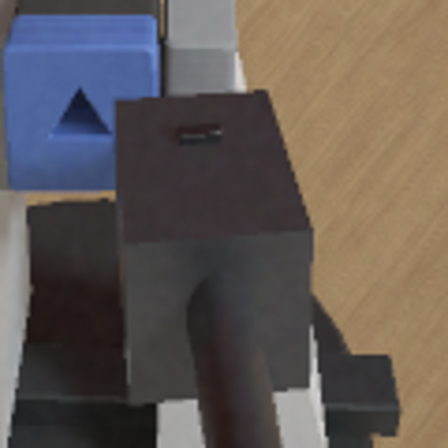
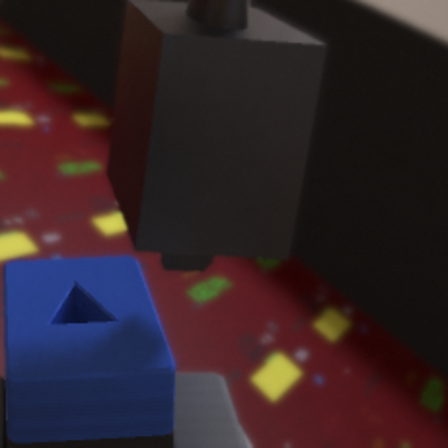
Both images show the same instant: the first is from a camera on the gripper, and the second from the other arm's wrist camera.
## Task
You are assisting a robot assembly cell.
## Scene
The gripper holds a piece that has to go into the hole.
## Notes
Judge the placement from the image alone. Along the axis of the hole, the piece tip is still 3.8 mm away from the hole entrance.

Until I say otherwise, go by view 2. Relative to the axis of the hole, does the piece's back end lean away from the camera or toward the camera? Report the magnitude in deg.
2.0 degrees away

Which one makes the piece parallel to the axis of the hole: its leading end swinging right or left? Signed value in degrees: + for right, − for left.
5.9

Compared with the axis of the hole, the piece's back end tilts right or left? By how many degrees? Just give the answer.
5.9 degrees right

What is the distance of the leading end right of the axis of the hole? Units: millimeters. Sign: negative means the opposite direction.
11.0

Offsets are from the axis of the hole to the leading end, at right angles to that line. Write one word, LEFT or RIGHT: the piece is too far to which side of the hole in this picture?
RIGHT

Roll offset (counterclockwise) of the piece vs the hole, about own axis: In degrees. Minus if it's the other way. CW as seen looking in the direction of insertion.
0.0

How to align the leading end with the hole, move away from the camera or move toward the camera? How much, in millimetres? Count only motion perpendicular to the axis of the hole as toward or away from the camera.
4.1 mm toward

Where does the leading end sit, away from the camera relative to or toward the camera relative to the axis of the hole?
Away
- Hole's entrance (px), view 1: (80, 121)
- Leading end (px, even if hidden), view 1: (185, 128)
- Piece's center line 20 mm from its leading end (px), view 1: (207, 250)
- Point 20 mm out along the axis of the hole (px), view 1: (60, 241)
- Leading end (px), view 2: (180, 263)
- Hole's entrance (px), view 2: (79, 307)
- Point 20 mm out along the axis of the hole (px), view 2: (79, 140)
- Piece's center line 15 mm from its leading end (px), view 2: (198, 140)
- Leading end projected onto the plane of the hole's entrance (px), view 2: (179, 293)
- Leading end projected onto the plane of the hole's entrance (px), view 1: (185, 109)
